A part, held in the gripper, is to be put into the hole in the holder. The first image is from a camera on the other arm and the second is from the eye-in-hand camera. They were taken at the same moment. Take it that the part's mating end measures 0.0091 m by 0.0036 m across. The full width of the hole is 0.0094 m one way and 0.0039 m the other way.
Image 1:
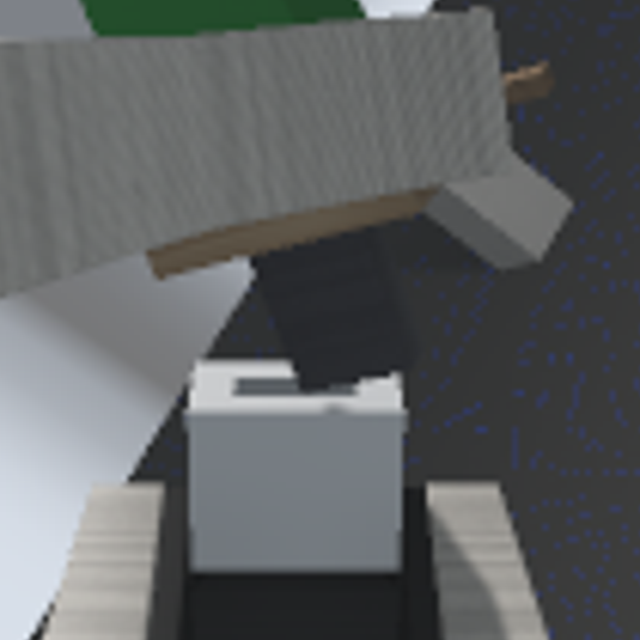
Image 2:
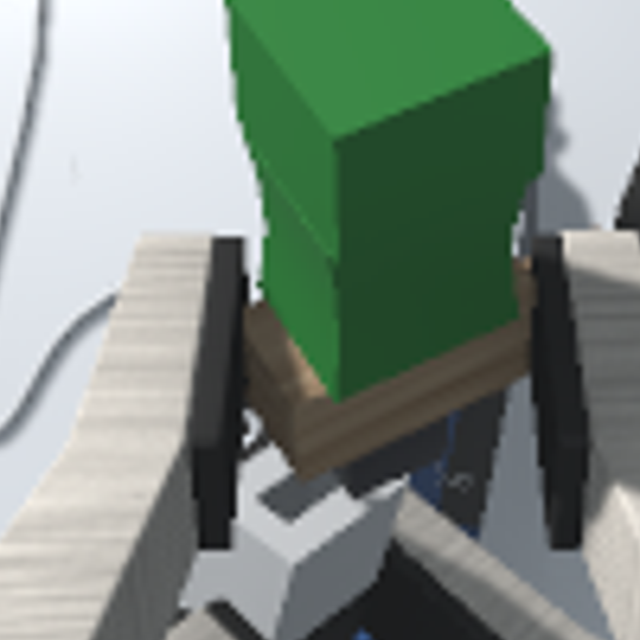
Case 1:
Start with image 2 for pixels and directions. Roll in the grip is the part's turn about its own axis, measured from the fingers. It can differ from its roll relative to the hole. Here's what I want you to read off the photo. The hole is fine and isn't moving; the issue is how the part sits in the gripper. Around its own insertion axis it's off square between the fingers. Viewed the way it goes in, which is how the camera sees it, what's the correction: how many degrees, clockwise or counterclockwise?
29 degrees clockwise
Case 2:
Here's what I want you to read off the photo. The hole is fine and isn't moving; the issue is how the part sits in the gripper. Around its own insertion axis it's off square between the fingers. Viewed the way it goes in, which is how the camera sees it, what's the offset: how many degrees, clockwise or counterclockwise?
29 degrees counterclockwise
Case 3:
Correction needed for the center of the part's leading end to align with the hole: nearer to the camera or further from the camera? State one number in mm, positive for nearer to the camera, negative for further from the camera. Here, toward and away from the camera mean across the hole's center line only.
2.5
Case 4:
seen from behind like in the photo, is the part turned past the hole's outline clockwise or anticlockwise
clockwise
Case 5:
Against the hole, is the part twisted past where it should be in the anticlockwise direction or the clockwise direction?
clockwise
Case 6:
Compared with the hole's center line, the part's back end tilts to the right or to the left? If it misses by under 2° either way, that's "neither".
left
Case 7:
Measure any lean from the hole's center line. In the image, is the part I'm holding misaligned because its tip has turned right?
Yes
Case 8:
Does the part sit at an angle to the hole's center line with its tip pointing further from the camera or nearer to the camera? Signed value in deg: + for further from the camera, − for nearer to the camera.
18
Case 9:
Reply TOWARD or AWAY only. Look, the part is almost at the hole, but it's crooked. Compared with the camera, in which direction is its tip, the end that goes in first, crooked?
AWAY
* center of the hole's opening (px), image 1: [295, 386]
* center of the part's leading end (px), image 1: [364, 372]
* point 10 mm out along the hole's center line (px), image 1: [295, 260]
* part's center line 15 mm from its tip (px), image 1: [291, 185]
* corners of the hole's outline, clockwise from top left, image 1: [234, 377], [356, 377], [358, 395], [232, 395]
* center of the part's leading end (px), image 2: [388, 464]
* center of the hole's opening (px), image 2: [306, 486]
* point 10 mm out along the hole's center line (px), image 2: [331, 397]
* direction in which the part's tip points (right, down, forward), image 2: [0.01, 0.60, 0.80]
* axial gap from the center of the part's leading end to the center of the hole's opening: 2.7 mm
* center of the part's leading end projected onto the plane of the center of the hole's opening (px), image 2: [381, 487]
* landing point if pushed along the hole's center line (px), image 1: [364, 407]
